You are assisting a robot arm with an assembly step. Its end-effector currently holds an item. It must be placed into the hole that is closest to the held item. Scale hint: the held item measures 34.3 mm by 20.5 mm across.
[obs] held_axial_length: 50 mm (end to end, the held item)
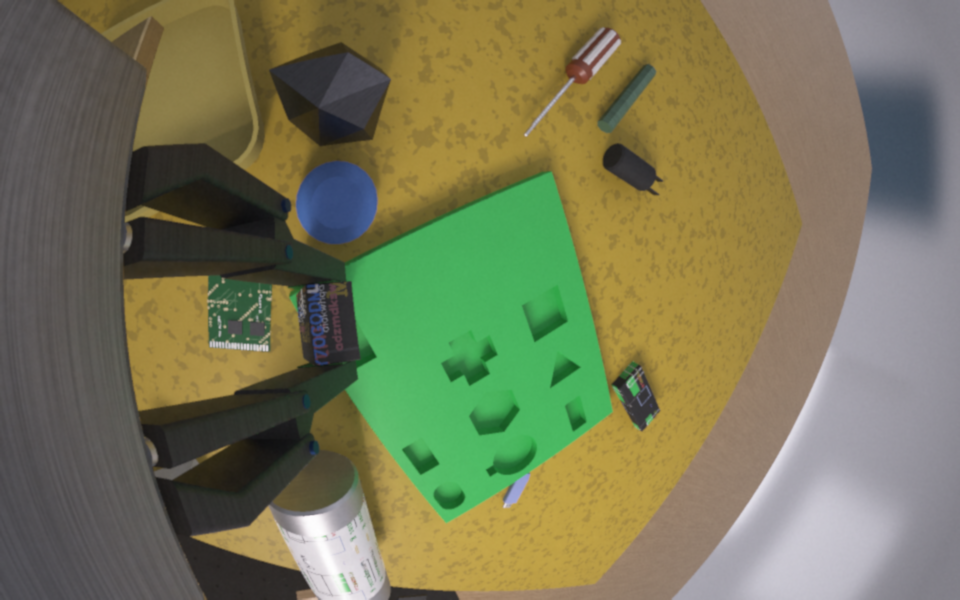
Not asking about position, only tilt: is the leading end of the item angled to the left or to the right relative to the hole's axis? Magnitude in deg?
Left, 10°

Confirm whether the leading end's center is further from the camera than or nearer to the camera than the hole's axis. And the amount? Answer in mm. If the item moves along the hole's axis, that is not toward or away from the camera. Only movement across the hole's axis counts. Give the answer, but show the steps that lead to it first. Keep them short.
Leading end at [317, 324], hole at [347, 341]
Gap along the axis ≈ 6.9 mm
Pushed straight in, it lands at [317, 320]
Its miss has a component of 25.4 px nearer to the camera
Scale that way ≈ 1.66 px/mm
Offset = 25.4 / 1.66 = 15.3 mm
Answer: Nearer, 15.3 mm

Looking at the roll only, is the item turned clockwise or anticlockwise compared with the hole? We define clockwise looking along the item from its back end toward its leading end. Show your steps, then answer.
Across its leading end, its midline runs from [313, 293] to [321, 355]
Matched to the hole, that would run from [301, 297] to [332, 351]
So it's rolled about 24° clockwise
Answer: Clockwise

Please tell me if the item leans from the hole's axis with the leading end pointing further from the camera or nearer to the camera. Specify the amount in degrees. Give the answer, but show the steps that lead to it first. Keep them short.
Leading end at [317, 324]
30 mm back along its center line: [325, 323]
If it were straight, that would be at [318, 344]
The difference has a component of 17.9 px nearer to the camera
At about 2.0 px/mm, that's 17.9 / 2.0 = 9.0 mm
Its back end leans asin(9.0 / 30) = 17° that way, so its leading end points further from the camera
Answer: Further, 17°
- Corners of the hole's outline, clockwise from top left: [316, 325], [349, 307], [377, 357], [346, 374]
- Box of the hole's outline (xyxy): [316, 307, 377, 374]
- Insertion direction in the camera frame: [-0.43, -0.25, 0.87]
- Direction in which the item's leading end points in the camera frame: [-0.55, 0.08, 0.83]
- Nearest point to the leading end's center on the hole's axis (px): [348, 346]
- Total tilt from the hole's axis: 20°
